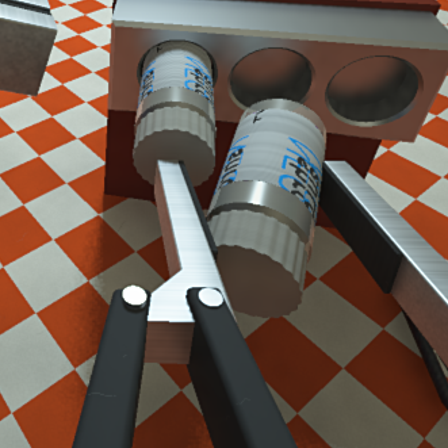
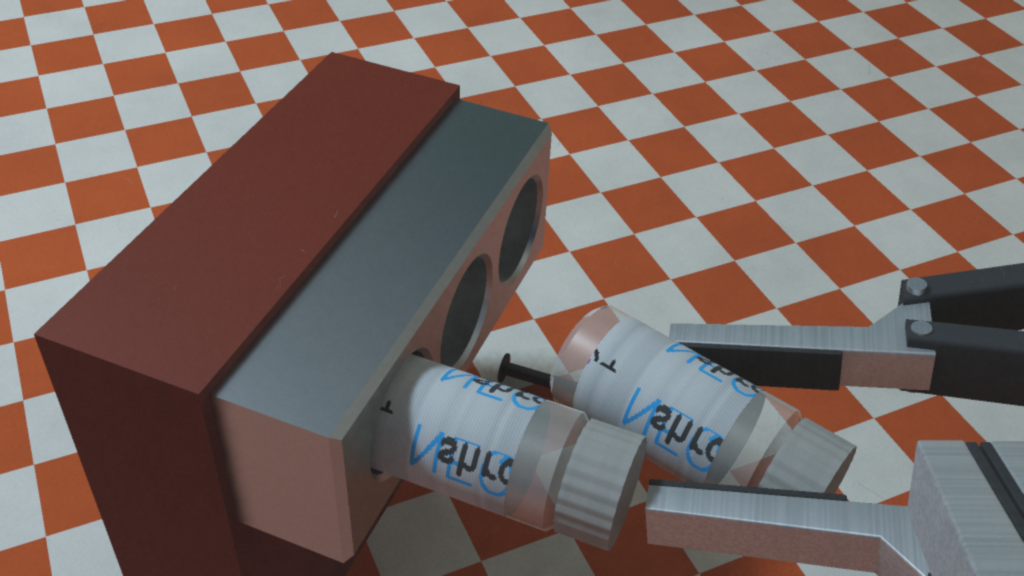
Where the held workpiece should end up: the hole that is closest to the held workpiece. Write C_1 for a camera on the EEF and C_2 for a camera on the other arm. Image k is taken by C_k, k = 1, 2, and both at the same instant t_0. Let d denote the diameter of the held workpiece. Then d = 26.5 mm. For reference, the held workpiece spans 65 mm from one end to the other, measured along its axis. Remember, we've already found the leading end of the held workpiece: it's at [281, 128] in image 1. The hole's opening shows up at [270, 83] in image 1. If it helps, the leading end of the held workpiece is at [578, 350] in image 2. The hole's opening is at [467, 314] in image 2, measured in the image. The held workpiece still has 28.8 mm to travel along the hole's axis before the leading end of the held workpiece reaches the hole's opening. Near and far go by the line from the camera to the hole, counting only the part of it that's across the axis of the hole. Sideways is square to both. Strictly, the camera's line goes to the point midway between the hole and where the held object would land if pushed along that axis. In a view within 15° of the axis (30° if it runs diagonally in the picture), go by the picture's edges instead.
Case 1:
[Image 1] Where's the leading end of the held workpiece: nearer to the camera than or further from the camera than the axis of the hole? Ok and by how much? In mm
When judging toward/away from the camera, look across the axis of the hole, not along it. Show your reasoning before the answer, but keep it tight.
Image 1: leading end at [281, 128], hole at [270, 83]
Image 2: leading end at [578, 350], hole at [467, 314]
Let g be the gap along the axis, d the offset away from image 1's camera, and s the offset to the right in image 1
s ≈ 0.0 mm
In image 1 it looks 15.8 mm out along the axis: 0.54 g + 0.84 d = 15.8
In image 2 it looks 27.6 mm out along the axis: 0.96 g + 0.27 d + 0.1 s = 27.6
Solving: g = 28.6 mm, d = 0.4 mm
Answer: 0.4 mm further

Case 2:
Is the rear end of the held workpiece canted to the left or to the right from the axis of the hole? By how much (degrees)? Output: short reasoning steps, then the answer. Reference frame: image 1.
Leading end at [281, 128]
50 mm back along its center line: [255, 236]
If it were straight, that would be at [311, 246]
The difference has a component of 52.0 px to the left
At about 4.16 px/mm, that's 52.0 / 4.16 = 12.5 mm
Its rear end leans asin(12.5 / 50) = 14° that way, so its leading end points to the right
Answer: 14° left
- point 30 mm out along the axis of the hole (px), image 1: [282, 130]
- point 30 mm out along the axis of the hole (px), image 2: [582, 351]
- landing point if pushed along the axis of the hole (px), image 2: [467, 315]
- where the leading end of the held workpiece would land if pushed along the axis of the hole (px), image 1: [270, 83]

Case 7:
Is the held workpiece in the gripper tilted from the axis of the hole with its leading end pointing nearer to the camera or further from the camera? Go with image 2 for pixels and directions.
further
